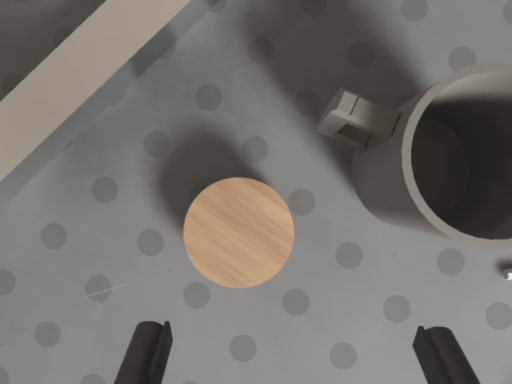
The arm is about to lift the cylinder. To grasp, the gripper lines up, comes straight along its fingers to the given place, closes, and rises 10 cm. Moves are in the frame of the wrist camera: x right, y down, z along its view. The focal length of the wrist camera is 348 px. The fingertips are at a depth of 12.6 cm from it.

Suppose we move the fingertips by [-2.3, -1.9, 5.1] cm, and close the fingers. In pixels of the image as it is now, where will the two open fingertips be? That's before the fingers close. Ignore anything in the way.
[151, 253] and [323, 255]

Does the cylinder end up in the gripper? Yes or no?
No
